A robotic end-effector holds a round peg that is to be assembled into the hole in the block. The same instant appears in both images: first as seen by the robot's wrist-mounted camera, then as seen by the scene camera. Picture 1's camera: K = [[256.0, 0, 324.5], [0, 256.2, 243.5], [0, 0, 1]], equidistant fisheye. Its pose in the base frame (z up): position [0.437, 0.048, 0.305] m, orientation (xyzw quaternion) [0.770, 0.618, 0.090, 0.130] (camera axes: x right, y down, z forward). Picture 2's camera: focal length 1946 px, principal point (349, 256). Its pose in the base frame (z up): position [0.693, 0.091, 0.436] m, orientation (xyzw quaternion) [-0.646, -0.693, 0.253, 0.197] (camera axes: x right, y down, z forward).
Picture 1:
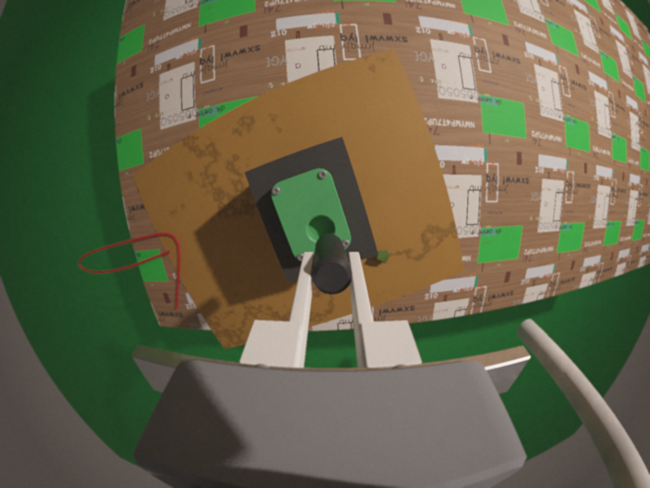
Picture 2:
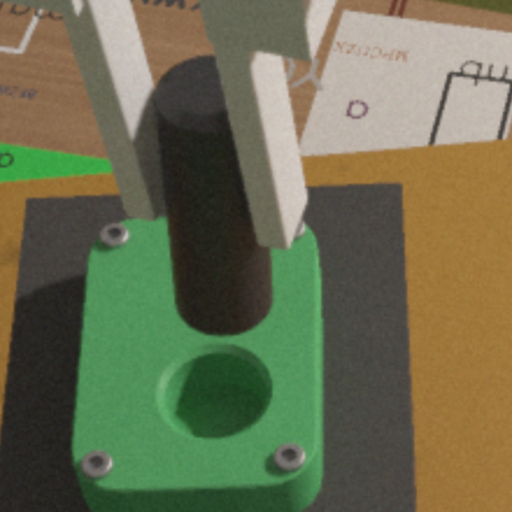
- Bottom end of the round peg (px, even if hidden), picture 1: (329, 246)
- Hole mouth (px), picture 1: (320, 229)
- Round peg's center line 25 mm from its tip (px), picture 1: (330, 257)
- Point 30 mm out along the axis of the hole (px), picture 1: (318, 241)
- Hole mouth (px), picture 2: (214, 391)
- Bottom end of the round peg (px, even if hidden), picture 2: (224, 305)
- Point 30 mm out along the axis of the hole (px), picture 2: (197, 302)
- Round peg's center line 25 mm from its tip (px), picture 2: (218, 213)
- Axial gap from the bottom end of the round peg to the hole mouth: 34.7 mm
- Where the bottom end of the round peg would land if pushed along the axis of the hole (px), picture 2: (242, 408)
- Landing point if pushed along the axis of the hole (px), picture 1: (329, 232)
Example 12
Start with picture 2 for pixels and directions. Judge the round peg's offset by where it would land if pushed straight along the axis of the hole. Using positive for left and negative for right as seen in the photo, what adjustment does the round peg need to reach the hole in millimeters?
+4.9 mm
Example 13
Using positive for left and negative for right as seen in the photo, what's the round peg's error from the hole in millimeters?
-4.9 mm
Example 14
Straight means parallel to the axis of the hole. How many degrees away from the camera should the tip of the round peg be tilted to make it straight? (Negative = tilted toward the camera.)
3.2°
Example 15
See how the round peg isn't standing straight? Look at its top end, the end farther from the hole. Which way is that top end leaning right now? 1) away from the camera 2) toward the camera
1
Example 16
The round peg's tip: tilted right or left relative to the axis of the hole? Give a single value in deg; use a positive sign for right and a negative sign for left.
-3.9
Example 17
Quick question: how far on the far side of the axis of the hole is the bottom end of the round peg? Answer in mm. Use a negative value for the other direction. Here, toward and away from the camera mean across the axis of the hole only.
-5.3
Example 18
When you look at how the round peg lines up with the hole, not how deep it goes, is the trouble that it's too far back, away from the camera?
No
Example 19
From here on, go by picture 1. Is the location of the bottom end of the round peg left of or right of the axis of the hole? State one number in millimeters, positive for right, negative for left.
7.0
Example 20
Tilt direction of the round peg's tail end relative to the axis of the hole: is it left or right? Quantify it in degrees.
1.5° right
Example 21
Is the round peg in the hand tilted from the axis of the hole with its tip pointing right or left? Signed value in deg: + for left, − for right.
1.5
